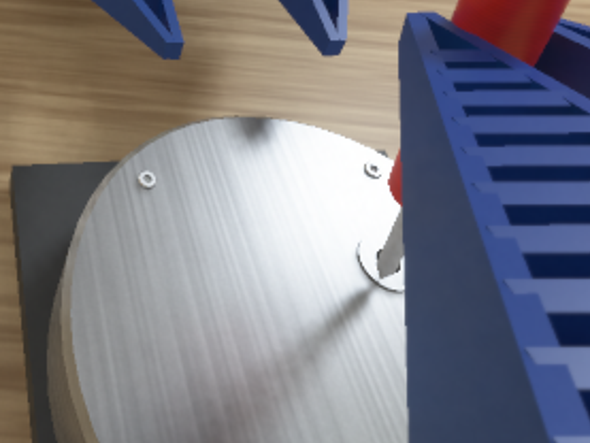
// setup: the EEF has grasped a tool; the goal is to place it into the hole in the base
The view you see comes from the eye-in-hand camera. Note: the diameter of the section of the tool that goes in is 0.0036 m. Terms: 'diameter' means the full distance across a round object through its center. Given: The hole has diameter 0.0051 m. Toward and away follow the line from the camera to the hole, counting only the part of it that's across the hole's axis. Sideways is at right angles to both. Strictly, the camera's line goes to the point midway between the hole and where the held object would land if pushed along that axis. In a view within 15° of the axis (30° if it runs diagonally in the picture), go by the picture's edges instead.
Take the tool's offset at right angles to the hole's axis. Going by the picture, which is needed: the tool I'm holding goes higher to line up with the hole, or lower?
higher
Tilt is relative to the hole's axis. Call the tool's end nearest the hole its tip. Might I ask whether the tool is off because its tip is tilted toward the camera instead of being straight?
No
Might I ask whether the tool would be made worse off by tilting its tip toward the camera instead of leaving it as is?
No
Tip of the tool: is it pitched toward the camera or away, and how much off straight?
Away, 11°
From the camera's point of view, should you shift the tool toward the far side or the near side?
The far side
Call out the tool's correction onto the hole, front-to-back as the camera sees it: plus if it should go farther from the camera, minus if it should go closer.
+4.7 mm
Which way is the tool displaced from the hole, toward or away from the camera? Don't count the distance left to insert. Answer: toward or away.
toward
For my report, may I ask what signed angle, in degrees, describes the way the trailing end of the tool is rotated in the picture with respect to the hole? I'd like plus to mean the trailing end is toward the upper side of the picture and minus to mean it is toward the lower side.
+8°
